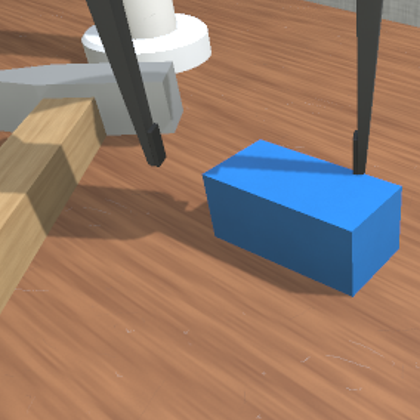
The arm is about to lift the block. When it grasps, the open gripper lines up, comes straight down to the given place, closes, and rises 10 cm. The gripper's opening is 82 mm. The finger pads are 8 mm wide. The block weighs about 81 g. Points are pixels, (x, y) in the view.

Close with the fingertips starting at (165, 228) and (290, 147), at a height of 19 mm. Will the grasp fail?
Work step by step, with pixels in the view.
Way in: clear.
The fingers overlap it by 13 mm from their tips.
Width at the pads: 36 mm
Once gripped, the pads press on it head-on.
Weight: about 81 g
Center of mass: (303, 212), 37 mm horizontally from the middle of where it's gripped
The pads can hold that.
Answer: No
